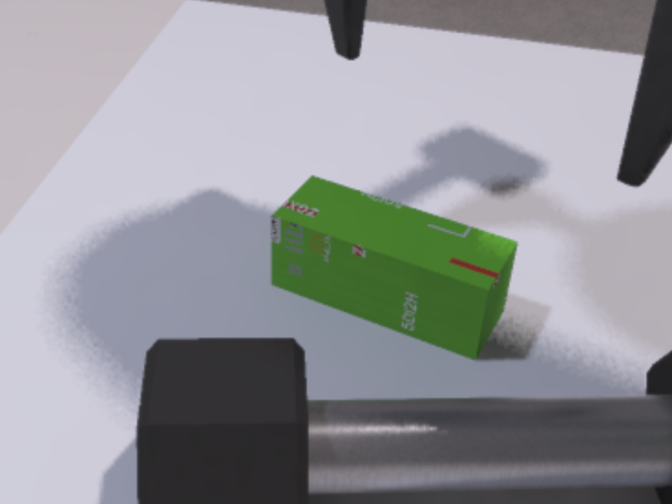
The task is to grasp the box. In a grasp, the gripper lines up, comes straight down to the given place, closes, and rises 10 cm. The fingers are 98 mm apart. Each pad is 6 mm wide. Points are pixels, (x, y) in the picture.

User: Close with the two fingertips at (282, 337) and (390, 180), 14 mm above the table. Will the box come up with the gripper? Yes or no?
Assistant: Yes
